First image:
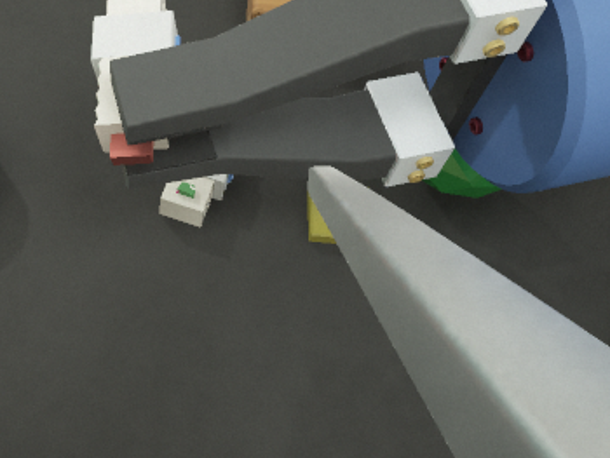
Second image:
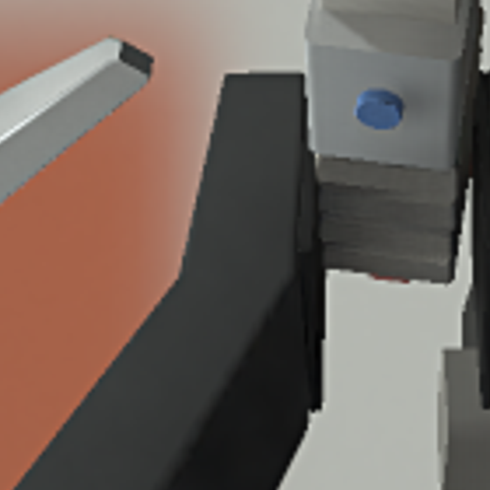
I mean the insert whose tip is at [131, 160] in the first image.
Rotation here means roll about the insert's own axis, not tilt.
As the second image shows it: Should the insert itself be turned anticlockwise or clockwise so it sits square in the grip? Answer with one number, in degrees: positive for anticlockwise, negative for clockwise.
9
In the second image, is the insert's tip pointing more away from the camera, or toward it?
Away
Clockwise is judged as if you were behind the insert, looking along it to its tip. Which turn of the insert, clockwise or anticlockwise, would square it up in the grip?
Anticlockwise
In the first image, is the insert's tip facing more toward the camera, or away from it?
Toward
